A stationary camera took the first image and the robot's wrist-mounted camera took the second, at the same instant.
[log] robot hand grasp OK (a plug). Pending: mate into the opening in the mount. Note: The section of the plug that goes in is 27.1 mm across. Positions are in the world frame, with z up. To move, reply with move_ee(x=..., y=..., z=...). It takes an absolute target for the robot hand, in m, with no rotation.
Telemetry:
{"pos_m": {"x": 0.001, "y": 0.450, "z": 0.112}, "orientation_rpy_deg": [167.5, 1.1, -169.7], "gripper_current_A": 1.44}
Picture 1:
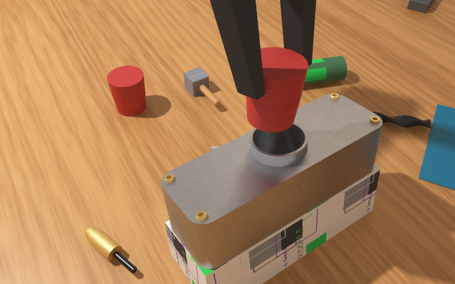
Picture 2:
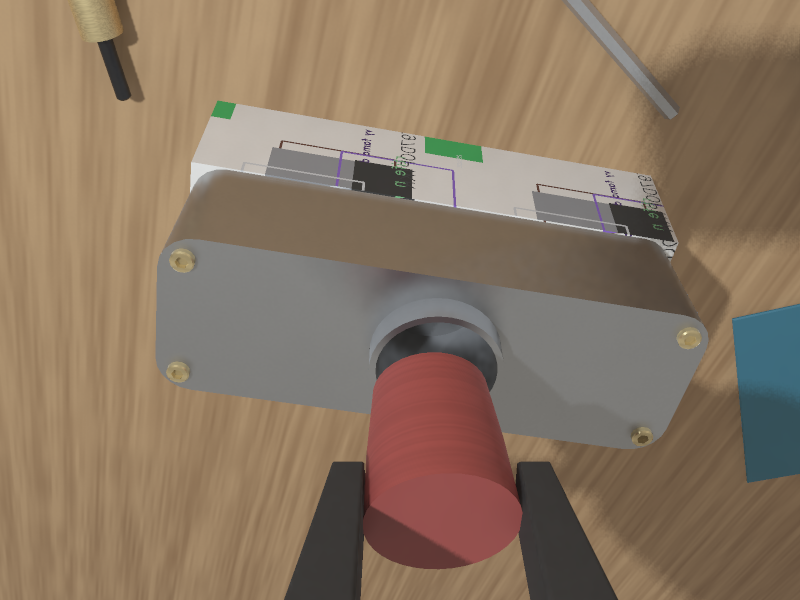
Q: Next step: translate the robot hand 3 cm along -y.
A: move_ee(x=0.001, y=0.420, z=0.112)
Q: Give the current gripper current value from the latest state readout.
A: 1.44 A
